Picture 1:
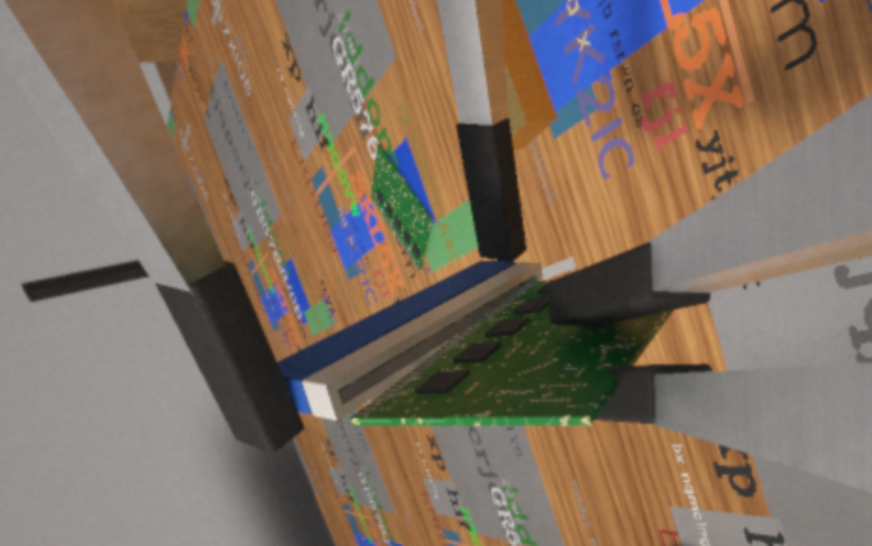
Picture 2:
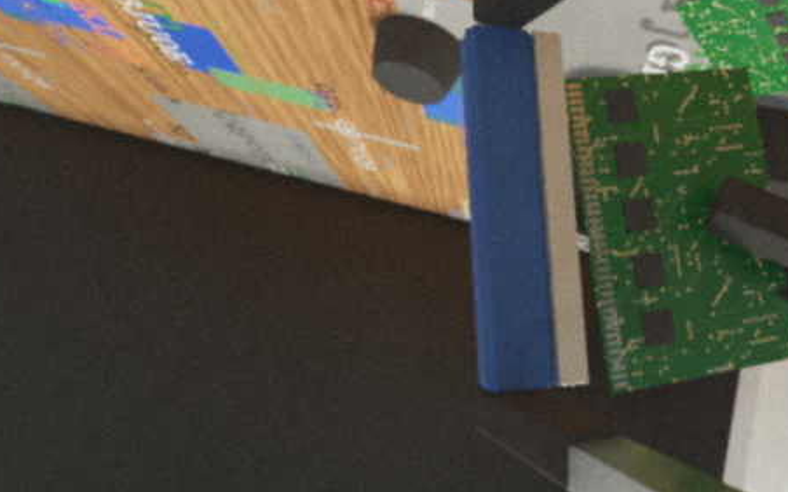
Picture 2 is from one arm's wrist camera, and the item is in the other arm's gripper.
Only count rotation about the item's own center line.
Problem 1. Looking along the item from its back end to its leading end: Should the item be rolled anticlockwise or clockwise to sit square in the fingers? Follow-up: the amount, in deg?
Clockwise, 27°
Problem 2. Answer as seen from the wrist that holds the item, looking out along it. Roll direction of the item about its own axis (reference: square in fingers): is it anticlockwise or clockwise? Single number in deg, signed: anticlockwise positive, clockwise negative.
27
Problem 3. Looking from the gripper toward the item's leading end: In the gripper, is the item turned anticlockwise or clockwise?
Anticlockwise
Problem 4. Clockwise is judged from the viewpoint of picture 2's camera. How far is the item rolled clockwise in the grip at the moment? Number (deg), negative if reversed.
27
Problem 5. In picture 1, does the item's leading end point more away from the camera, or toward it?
Away
